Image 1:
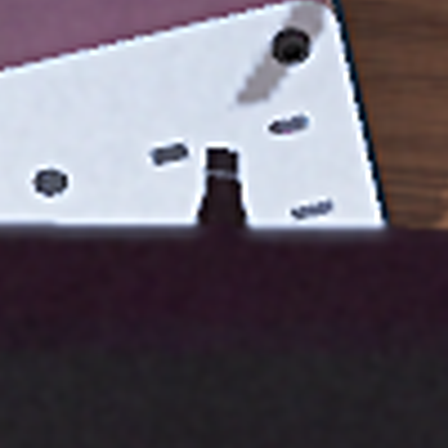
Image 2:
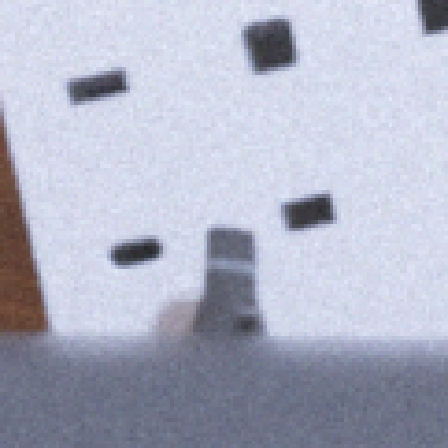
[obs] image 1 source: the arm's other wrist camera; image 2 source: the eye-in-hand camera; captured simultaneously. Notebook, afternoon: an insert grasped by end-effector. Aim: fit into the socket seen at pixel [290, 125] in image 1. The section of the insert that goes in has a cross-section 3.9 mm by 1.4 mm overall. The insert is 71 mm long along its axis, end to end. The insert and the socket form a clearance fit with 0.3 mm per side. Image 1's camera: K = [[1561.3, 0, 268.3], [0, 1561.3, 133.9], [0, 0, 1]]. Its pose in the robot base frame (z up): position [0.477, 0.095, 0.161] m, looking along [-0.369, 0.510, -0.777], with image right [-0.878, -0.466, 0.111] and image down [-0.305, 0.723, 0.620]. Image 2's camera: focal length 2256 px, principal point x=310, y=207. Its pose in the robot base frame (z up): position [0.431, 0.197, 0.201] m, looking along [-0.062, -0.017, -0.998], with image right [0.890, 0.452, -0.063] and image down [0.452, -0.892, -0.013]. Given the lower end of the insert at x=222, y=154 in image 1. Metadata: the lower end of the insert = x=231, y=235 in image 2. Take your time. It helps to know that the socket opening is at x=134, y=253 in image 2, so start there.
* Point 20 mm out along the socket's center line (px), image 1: x=313, y=243
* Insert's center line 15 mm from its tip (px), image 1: x=222, y=202
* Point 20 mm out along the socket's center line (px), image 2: x=94, y=255
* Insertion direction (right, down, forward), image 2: [0.06, 0.01, 1.00]
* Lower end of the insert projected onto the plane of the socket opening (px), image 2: x=234, y=235
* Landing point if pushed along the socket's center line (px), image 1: x=220, y=139
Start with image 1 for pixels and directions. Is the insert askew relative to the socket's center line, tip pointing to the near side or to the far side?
Far side
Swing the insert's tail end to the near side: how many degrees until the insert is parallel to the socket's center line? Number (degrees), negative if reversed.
-20
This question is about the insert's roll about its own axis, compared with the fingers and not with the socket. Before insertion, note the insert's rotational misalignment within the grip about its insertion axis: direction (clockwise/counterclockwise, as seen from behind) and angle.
Clockwise, 7°
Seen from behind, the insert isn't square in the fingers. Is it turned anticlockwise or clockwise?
clockwise
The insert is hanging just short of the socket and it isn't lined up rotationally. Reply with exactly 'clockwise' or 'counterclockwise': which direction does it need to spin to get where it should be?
counterclockwise
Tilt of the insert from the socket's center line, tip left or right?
Right
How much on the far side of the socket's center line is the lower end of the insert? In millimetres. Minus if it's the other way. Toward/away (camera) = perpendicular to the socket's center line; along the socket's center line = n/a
0
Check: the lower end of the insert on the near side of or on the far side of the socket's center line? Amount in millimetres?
0 mm
